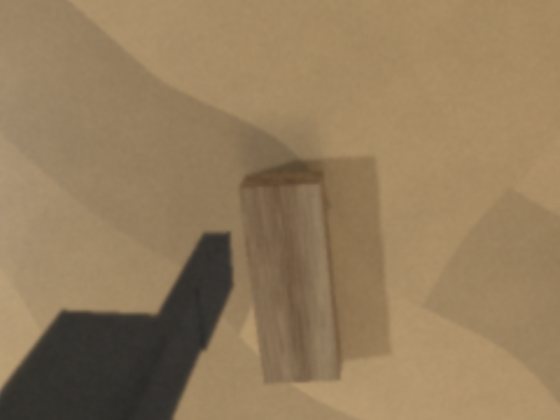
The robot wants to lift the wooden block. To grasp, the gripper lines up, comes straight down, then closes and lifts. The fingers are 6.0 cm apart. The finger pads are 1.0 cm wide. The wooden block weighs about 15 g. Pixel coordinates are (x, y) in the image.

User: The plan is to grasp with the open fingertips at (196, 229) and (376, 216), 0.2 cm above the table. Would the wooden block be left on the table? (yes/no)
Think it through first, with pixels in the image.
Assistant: Way in: clear.
The fingers overlap it by 1.2 cm from their tips.
Width at the pads: 2.5 cm
Once gripped, the pads press on it head-on.
Weight: about 15 g
Center of mass: (292, 280), 1.8 cm horizontally from the middle of where it's gripped
The pads can hold that.
Answer: no
